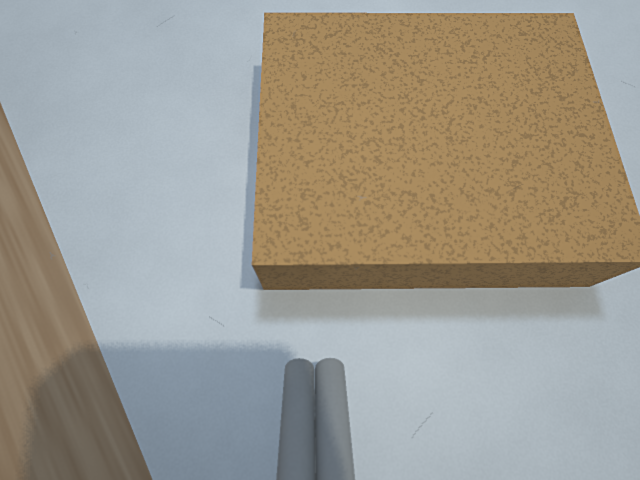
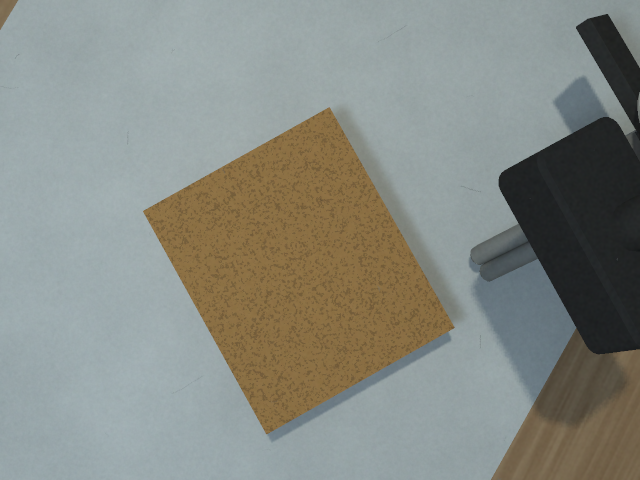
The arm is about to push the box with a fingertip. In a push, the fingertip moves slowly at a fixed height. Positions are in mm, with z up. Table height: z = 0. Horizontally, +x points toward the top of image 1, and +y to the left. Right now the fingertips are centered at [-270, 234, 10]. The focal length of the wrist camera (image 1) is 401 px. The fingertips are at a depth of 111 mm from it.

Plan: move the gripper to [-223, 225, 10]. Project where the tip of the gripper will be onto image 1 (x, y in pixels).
[345, 216]

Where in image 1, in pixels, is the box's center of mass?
[423, 147]

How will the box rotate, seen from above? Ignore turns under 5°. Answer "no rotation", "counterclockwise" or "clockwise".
clockwise
